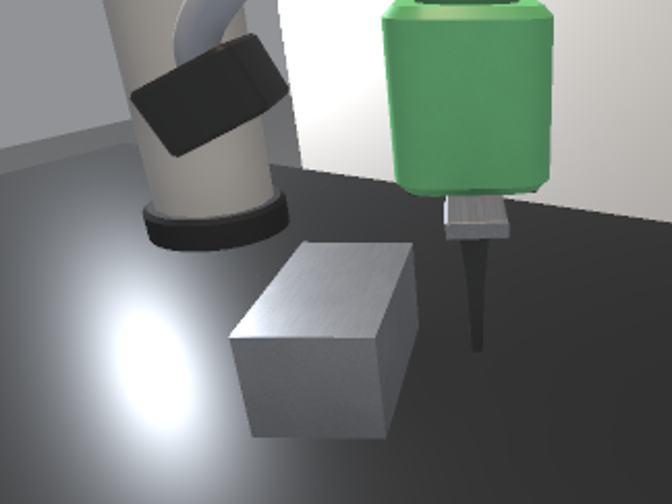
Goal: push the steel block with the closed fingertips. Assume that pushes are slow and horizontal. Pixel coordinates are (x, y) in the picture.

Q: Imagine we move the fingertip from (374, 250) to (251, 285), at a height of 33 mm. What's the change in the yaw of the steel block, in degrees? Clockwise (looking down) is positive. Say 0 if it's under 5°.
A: -30

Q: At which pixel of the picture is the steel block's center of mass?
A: (340, 330)

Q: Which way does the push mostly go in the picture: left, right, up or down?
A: left
